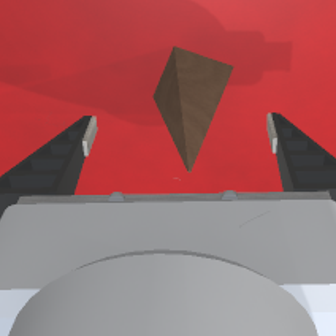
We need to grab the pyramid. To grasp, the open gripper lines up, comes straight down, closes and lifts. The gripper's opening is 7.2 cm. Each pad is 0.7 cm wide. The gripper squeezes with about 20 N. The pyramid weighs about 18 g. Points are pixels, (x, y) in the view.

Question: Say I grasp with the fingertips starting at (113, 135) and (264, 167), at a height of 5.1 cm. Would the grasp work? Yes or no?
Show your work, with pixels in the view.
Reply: Way in: clear.
The fingers overlap it by 1.4 cm from their tips.
Width at the pads: 0.8 cm
Once gripped, the pads press on it about 15° from head-on.
Weight: about 18 g
Center of mass: (192, 100), 0.2 cm horizontally from the middle of where it's gripped
The pads can hold that.
Answer: Yes
